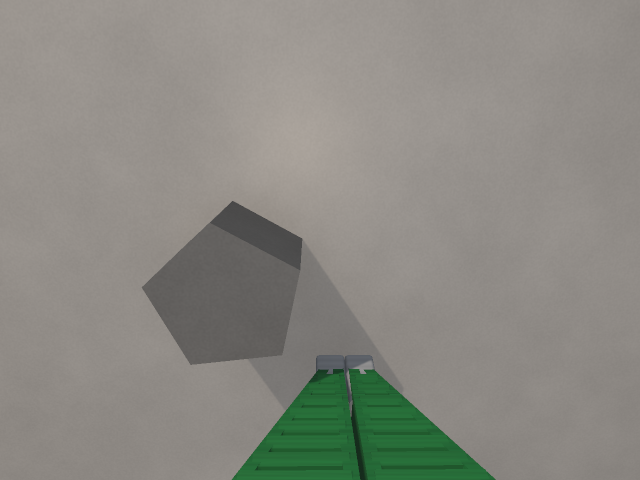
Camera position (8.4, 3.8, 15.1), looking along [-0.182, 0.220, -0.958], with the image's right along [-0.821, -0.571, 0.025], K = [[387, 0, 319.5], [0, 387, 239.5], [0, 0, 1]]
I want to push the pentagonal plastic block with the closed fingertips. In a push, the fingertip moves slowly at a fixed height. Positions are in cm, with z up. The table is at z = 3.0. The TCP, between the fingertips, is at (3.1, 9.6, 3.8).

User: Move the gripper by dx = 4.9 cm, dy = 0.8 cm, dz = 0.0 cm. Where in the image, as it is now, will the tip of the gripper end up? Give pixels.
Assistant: (205, 308)

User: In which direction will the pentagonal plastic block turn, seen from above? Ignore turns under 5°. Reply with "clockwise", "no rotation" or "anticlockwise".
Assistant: clockwise
